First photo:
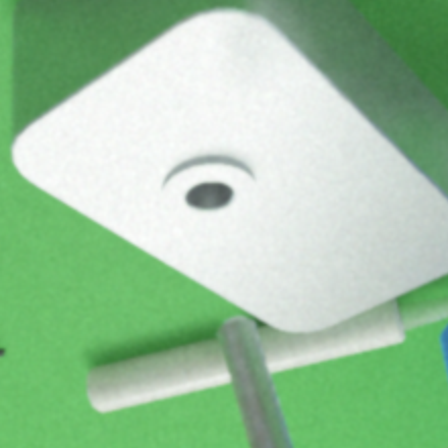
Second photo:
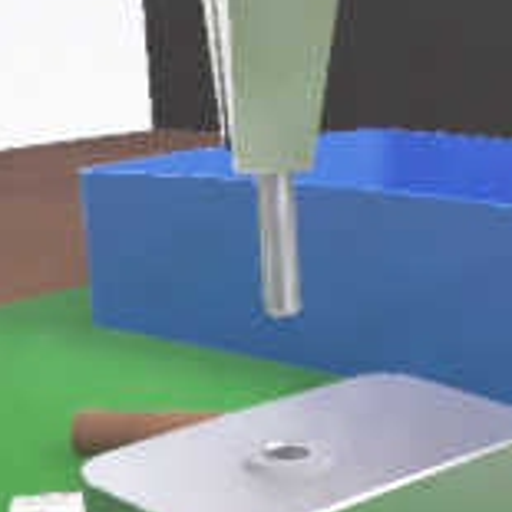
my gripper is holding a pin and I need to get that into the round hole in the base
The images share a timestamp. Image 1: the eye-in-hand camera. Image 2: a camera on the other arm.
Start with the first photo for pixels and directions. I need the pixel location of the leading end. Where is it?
(234, 323)
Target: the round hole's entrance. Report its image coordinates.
(209, 196)
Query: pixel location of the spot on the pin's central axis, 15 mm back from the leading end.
(263, 419)
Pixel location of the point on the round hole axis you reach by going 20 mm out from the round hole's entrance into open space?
(222, 313)
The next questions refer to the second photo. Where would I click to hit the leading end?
(282, 314)
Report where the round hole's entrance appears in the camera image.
(287, 451)
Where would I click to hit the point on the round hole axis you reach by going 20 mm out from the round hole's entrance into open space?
(283, 328)
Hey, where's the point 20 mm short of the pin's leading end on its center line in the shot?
(275, 184)
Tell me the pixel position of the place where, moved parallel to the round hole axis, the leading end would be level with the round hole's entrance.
(286, 447)
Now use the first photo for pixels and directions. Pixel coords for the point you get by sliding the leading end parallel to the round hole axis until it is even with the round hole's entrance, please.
(219, 196)
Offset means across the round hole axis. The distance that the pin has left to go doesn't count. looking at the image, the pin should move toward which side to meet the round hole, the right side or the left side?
the left side
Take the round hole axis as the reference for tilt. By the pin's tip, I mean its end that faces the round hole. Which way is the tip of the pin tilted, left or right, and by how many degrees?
Left, 9 degrees
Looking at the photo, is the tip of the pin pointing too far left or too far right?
It's pointing too far left.
